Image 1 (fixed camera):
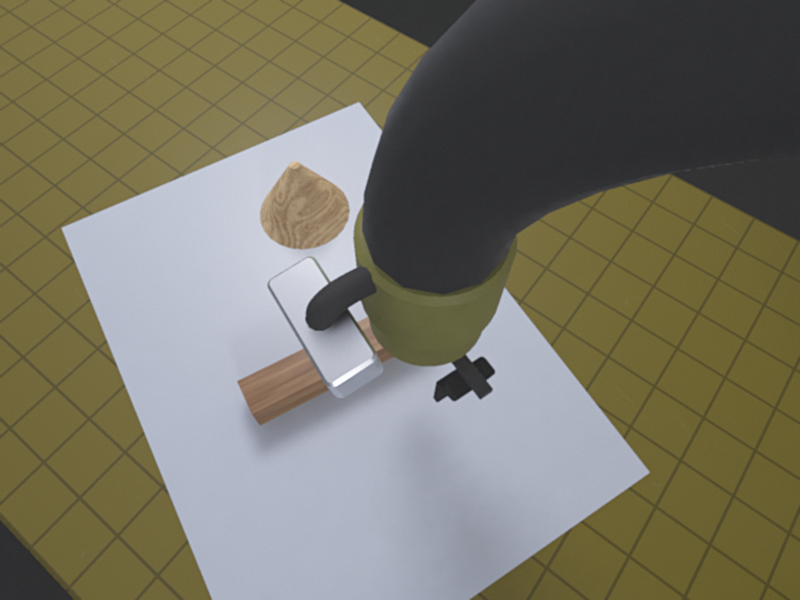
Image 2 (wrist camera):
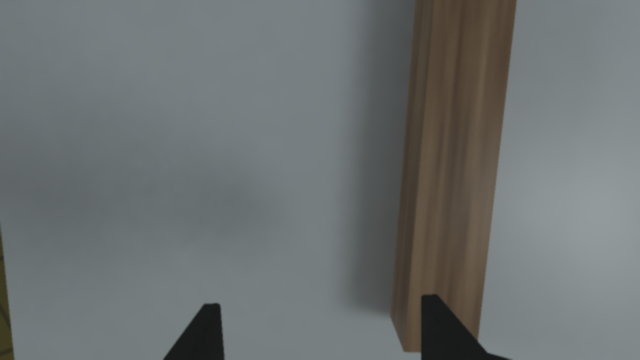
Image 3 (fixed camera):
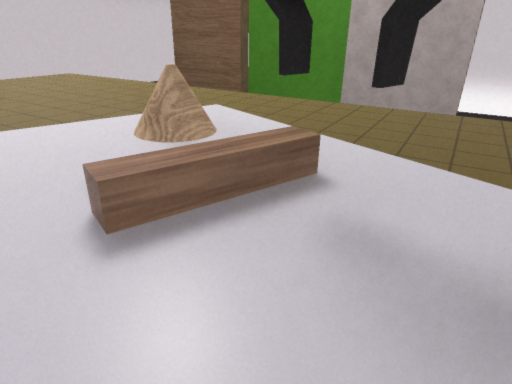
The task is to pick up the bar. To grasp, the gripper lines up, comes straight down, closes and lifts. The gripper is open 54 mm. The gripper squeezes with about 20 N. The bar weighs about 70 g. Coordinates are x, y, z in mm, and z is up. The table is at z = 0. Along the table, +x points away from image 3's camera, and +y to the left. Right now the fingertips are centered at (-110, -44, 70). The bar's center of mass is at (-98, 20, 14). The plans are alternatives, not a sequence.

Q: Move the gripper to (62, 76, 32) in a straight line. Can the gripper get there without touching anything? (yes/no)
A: no

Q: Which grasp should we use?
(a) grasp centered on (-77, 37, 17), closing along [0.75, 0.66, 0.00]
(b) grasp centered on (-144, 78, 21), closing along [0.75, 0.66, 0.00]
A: (b)

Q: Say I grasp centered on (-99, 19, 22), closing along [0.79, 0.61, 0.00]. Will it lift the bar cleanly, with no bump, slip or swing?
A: Yes.

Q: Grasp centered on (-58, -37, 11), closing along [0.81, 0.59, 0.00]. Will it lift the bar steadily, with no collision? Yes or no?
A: Yes

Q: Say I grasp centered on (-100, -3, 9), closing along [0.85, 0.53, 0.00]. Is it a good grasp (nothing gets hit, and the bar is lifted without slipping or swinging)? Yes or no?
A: No

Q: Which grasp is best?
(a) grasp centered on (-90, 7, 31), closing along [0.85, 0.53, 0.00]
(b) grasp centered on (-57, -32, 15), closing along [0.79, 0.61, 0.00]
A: (b)
